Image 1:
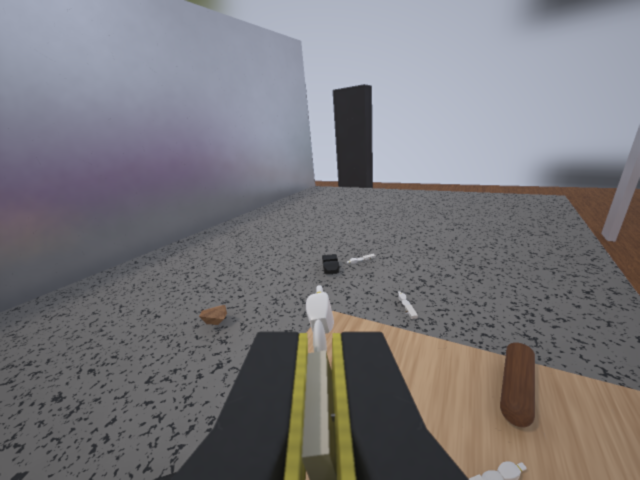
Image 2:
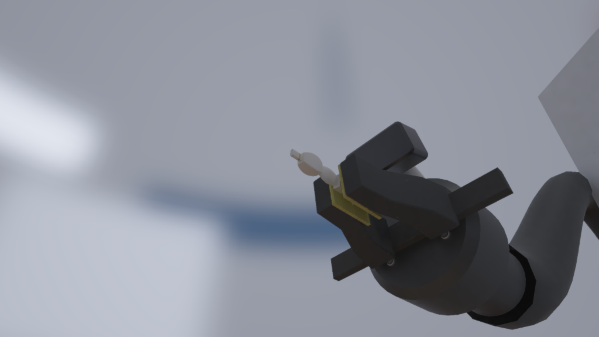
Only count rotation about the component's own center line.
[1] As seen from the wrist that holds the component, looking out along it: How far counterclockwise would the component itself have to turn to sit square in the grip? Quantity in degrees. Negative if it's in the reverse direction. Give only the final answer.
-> -12.3
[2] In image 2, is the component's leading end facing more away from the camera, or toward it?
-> toward
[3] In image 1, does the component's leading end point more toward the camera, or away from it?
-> away
